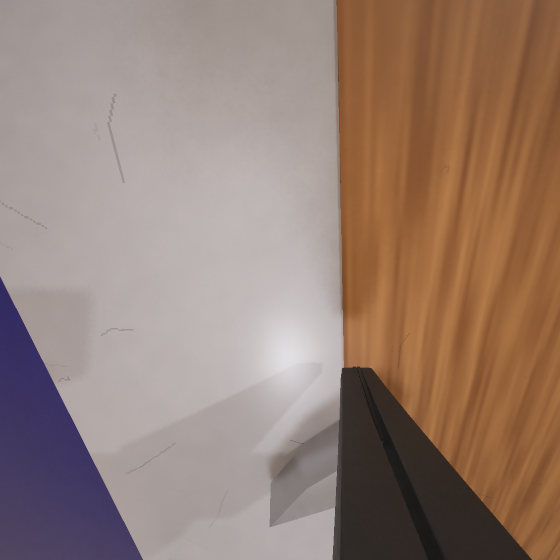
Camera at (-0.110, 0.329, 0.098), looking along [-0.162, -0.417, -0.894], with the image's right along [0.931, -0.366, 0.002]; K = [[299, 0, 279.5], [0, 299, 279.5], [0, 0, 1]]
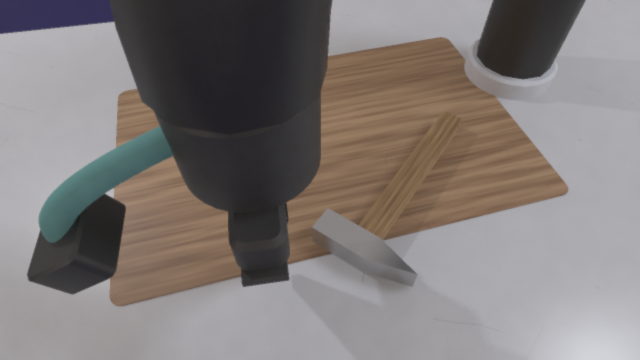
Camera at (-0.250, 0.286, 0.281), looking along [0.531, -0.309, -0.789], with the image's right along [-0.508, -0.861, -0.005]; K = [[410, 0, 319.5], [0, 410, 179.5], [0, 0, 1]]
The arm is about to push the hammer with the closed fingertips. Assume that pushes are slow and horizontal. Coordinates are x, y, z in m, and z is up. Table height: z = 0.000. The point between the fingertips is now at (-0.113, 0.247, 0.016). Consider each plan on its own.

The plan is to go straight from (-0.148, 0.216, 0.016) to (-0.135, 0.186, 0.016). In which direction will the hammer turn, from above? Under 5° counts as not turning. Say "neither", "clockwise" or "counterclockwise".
neither

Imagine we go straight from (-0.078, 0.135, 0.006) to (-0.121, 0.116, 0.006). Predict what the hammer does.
It slides, and turns clockwise by about 25° (seen from above).

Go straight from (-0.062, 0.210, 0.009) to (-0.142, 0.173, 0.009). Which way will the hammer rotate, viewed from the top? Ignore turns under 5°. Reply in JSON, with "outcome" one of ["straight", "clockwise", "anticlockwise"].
{"outcome": "straight"}

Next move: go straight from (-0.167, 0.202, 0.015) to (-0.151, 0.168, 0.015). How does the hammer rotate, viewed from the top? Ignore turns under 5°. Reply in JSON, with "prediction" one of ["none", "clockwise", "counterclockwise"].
{"prediction": "counterclockwise"}

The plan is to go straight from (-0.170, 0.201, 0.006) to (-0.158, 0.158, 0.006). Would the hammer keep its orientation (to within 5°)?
No

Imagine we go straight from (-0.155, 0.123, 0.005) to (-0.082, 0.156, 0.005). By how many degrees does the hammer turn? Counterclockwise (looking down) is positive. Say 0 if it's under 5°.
47

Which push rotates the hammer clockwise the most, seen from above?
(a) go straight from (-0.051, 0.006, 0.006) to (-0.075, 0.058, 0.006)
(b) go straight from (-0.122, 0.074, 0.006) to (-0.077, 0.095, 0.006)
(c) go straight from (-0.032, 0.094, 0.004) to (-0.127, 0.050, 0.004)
(c)

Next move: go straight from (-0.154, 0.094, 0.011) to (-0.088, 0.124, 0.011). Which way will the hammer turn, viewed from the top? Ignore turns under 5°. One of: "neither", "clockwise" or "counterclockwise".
counterclockwise

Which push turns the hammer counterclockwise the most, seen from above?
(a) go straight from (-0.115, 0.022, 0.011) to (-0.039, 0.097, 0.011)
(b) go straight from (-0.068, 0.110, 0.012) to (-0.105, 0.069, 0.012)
(a)
